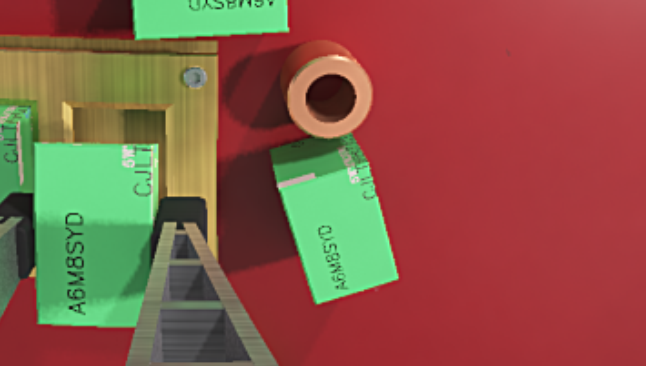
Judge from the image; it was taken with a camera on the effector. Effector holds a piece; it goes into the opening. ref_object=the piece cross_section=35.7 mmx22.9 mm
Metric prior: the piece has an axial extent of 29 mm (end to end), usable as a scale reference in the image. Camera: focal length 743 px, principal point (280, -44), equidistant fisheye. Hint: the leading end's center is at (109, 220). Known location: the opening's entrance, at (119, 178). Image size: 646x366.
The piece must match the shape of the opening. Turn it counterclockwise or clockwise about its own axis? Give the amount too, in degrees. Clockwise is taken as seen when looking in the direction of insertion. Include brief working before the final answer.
Across its leading end, its midline runs from (62, 219) to (156, 221)
Matched to the opening, that would run from (62, 218) to (156, 221)
So it's rolled about 1° counterclockwise
=> Clockwise, 1°

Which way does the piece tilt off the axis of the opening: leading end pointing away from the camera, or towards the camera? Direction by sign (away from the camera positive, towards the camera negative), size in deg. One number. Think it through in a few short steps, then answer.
Leading end at (109, 220)
20 mm back along its center line: (98, 231)
If it were straight, that would be at (97, 261)
The difference has a component of 26.8 px towards the camera
At about 4.19 px/mm, that's 26.8 / 4.19 = 6.4 mm
Its rear end leans asin(6.4 / 20) = 19° that way, so its leading end points away from the camera
=> 19
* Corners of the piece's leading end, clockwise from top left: (61, 144), (155, 146), (158, 294), (64, 292)
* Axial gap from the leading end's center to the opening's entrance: 23.0 mm
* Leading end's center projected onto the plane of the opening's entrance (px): (120, 182)
